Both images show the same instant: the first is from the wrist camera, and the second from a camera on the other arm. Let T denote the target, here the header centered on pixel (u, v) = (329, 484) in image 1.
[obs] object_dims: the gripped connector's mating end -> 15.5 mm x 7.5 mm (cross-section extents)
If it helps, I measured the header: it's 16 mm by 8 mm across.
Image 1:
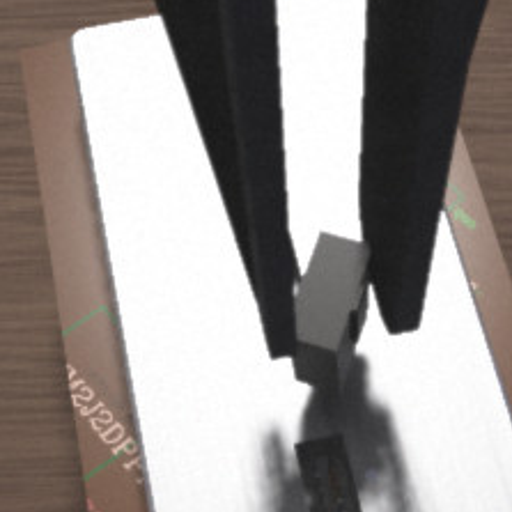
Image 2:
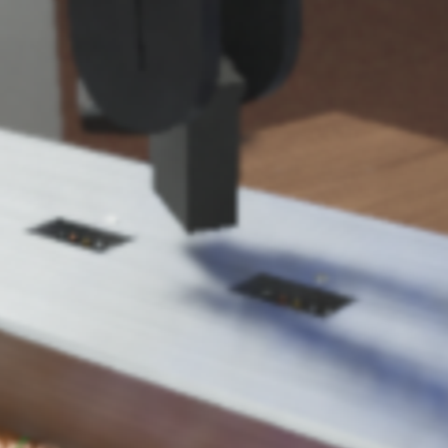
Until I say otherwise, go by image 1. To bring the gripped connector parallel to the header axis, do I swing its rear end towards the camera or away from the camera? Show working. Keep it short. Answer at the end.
If it were straight, the gripped connector would be seen about 27° from end-on
It's seen about 22° from end-on
Its rear end leans 27 - 22 = 5° towards the camera, so its bottom points away from the camera
Final answer: Away
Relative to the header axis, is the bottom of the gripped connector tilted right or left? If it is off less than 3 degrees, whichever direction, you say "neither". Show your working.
Bottom at [332, 344]
20 mm back along its center line: [328, 292]
If it were straight, that would be at [333, 280]
The difference has a component of 5.1 px left
At about 7.07 px/mm, that's 5.1 / 7.07 = 0.7 mm
Its rear end leans asin(0.7 / 20) = 2° that way, so its bottom points right
Final answer: neither
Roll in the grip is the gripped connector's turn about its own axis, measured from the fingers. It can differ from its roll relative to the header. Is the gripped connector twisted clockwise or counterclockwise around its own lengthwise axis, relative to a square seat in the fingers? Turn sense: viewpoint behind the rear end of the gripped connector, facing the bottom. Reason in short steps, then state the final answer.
Across its bottom, its midline runs from [310, 338] to [355, 351]
Square in the fingers, that would run from [309, 349] to [355, 339]
So it's rolled about 31° clockwise
Final answer: Clockwise
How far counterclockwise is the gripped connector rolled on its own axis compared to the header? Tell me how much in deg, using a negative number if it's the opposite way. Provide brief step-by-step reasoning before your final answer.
Across its bottom, its midline runs from [310, 338] to [355, 351]
Matched to the header, that would run from [309, 349] to [355, 339]
So it's rolled about 31° clockwise
Final answer: -31
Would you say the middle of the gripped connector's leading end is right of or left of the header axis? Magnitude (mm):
Right, 0.4 mm
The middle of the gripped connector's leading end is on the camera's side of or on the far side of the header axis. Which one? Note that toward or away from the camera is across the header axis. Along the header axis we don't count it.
Far side
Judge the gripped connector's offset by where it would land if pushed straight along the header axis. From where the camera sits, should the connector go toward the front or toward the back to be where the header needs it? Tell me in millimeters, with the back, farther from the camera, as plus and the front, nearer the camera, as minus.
-21.4 mm
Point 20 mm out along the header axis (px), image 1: [329, 436]
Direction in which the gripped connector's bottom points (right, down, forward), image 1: [0.04, 0.31, 0.95]
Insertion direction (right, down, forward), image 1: [0.00, 0.40, 0.92]
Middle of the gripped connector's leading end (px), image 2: [193, 209]
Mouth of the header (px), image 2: [292, 294]
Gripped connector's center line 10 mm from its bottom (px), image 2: [193, 142]
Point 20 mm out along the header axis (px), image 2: [292, 146]
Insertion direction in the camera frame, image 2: [-0.01, 0.92, 0.39]
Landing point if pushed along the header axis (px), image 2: [194, 249]
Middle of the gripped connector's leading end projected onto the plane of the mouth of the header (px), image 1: [332, 360]
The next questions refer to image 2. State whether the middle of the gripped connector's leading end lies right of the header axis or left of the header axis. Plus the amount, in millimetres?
Left, 13.0 mm
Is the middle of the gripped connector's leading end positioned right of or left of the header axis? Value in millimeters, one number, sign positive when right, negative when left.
-13.0
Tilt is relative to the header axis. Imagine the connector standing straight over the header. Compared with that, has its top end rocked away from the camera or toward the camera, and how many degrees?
Toward the camera, 5 degrees.
